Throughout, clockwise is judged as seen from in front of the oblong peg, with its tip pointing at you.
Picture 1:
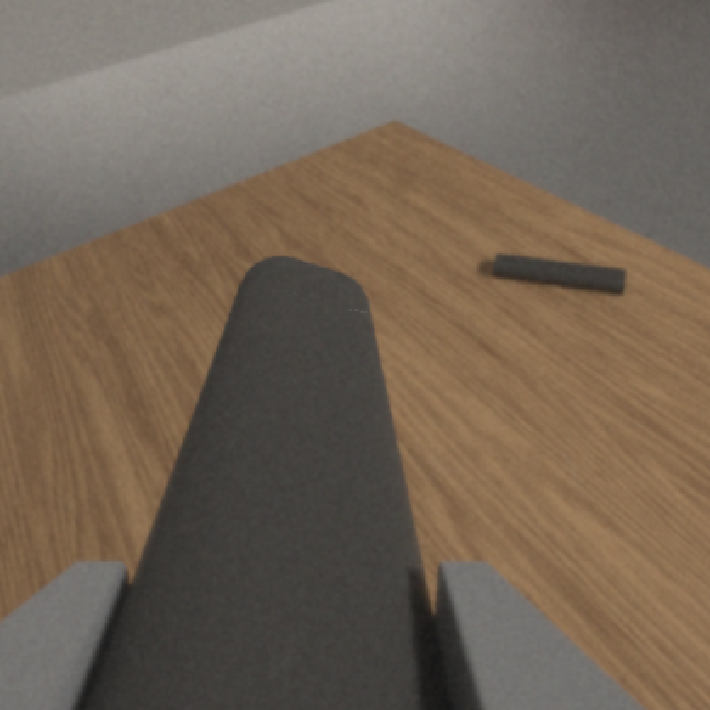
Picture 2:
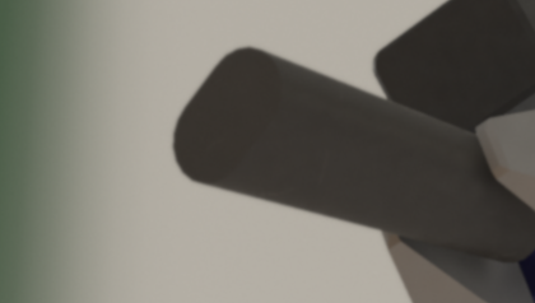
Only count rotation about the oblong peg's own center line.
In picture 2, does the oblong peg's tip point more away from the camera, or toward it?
toward
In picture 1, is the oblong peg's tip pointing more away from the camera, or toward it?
away
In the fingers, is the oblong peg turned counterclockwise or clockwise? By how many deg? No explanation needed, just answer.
18° counterclockwise
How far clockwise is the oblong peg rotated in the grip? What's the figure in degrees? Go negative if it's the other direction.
-18
